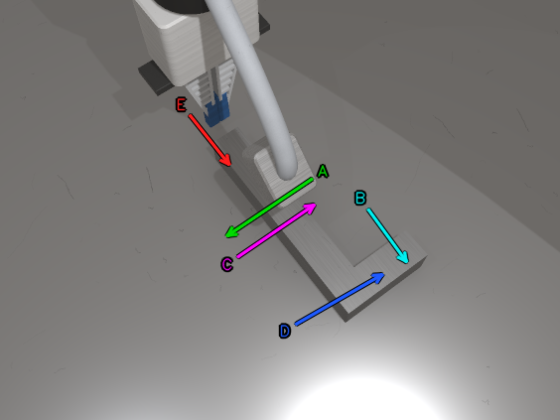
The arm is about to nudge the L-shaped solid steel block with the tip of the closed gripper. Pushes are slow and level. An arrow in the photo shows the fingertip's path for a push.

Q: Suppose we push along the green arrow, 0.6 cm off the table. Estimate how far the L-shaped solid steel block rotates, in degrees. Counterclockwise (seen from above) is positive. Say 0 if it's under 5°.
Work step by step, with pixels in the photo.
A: The push goes from (311, 179) to (227, 235).
In the photo, it goes mostly left.
The center of mass is at (311, 231).
The push's line passes above the center of mass.
Pushing left, above the center of mass, turns it counterclockwise.
Answer: 38
